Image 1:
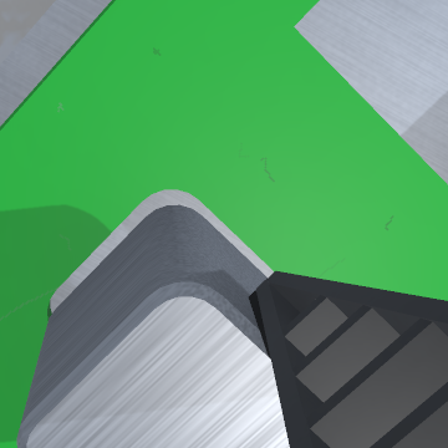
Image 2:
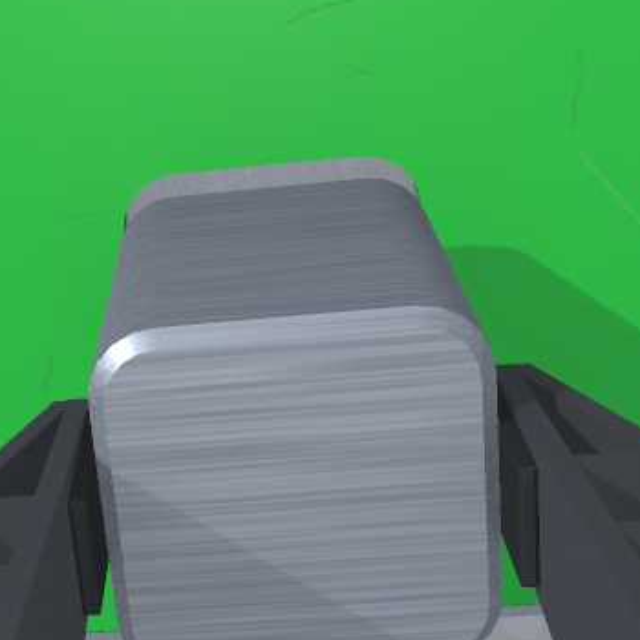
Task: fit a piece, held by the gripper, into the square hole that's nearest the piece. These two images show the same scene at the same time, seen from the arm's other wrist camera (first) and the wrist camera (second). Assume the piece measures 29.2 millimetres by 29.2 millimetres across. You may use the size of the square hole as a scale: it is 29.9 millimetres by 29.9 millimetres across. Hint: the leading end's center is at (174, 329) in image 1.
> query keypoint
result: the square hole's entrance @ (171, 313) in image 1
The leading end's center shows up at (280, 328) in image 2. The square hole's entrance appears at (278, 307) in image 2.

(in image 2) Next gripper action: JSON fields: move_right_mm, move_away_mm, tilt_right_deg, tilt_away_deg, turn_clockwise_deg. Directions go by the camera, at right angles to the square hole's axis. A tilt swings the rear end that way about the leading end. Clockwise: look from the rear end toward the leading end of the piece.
{"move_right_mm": 0.1, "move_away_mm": 0.2, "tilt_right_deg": 0, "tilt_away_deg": 0, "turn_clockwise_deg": 0}
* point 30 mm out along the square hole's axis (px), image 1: (178, 390)
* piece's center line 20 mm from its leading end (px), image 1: (179, 382)
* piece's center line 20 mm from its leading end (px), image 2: (288, 408)
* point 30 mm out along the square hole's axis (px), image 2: (290, 423)
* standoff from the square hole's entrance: 7.1 mm
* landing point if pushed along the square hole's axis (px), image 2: (277, 305)
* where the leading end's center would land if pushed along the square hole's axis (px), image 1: (172, 313)
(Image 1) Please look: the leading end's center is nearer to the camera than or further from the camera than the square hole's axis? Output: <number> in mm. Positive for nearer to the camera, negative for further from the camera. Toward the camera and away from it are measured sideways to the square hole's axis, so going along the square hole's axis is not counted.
-0.1
